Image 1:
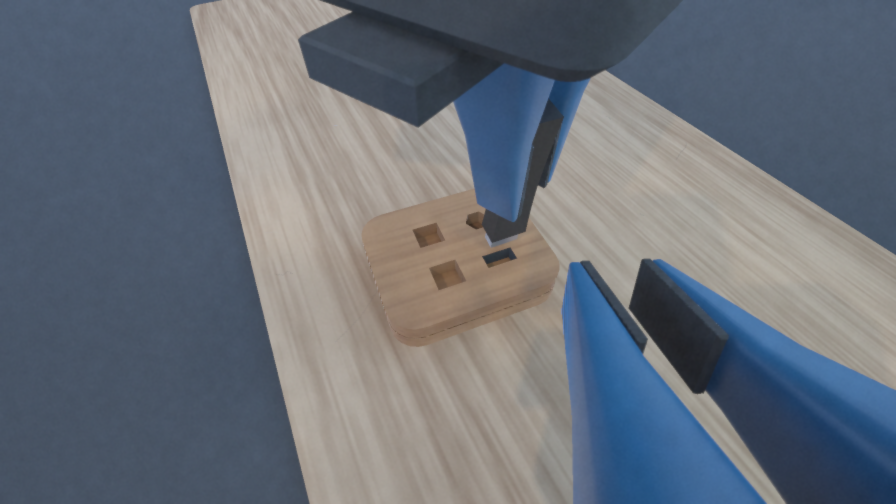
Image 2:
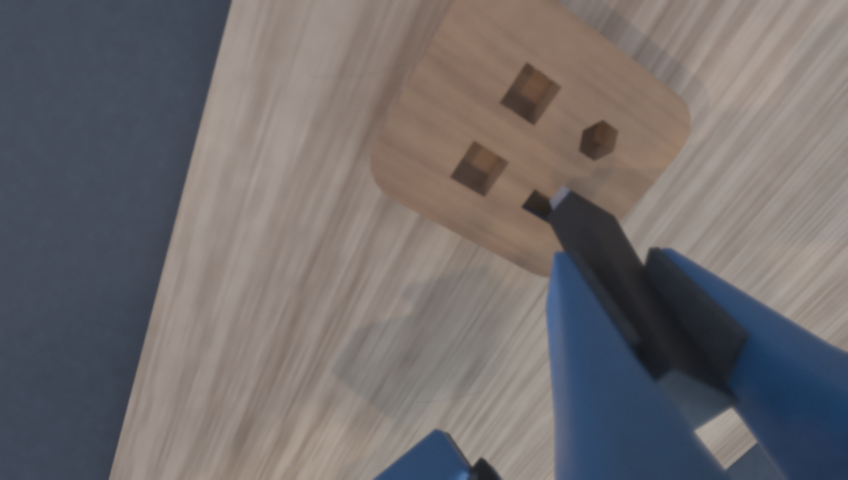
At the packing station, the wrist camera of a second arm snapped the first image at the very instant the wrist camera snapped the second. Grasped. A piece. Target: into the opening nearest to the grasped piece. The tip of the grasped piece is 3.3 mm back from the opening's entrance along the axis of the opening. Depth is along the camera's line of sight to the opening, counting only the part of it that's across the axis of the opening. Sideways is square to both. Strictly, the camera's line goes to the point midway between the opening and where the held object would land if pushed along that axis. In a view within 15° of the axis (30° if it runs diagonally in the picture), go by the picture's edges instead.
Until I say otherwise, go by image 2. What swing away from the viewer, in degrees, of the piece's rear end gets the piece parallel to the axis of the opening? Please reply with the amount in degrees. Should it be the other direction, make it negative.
-2.0

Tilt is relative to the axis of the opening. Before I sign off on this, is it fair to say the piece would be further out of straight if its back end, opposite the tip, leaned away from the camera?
Yes

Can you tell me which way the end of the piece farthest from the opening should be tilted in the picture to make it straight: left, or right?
Right

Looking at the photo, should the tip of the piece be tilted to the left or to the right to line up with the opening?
To the left.

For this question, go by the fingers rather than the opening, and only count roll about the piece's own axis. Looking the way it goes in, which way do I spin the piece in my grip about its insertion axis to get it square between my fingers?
Counterclockwise

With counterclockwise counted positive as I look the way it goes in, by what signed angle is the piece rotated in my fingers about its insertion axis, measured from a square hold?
-30.5°

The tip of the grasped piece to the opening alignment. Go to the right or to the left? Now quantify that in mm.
5.6 mm left

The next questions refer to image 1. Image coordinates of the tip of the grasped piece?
(500, 238)

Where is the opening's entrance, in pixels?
(499, 257)

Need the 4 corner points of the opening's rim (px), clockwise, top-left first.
(481, 256), (510, 247), (517, 258), (488, 268)

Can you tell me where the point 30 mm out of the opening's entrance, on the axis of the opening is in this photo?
(508, 193)

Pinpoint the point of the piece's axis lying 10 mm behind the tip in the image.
(505, 221)

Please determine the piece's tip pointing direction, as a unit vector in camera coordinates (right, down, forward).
[-0.02, 0.53, 0.85]

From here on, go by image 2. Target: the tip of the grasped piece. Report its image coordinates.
(572, 202)

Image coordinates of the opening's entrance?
(545, 208)

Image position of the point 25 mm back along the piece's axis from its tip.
(609, 269)

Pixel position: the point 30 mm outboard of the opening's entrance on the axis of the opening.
(596, 276)

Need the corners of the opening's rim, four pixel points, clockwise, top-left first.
(534, 188), (570, 210), (556, 227), (520, 207)

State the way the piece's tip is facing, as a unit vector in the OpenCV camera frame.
[0.00, -0.56, 0.83]

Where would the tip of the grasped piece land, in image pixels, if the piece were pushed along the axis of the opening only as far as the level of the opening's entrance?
(567, 196)

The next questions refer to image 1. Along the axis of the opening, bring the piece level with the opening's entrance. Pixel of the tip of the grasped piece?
(500, 244)

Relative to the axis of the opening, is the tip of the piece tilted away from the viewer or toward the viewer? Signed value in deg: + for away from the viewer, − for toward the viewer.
+6.5

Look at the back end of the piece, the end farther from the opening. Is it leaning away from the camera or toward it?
Toward it
